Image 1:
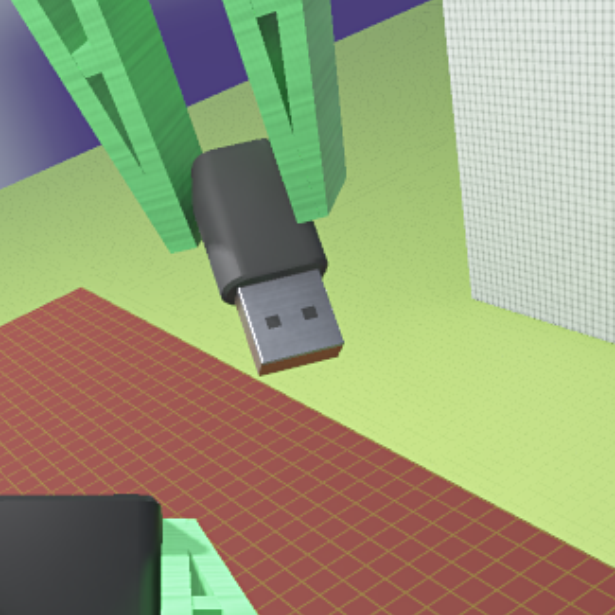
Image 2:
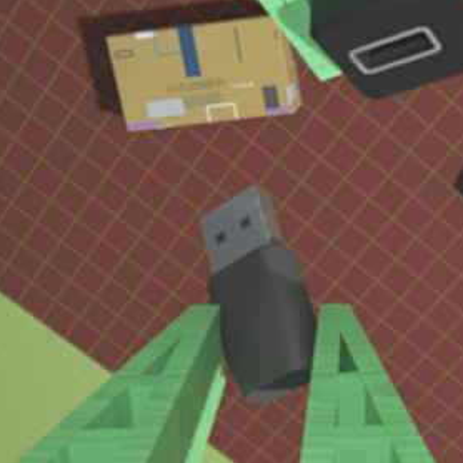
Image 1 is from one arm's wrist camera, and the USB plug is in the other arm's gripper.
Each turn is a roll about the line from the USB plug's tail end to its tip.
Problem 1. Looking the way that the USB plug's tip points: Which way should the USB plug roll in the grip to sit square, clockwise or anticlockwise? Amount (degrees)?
32 deg clockwise
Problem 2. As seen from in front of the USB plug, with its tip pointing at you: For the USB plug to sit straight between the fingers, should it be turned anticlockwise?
yes
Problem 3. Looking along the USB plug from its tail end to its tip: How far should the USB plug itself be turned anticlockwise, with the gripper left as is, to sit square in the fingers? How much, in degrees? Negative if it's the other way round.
-32
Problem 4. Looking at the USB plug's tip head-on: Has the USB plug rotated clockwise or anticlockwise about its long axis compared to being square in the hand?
clockwise
